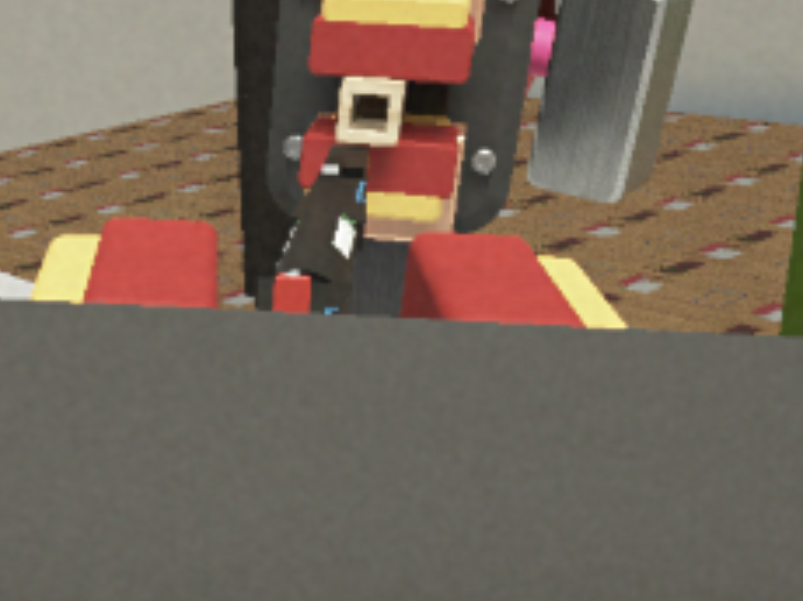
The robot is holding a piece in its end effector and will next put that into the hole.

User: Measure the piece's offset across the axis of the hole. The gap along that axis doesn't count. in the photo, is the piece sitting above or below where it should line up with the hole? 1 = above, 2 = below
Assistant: 2
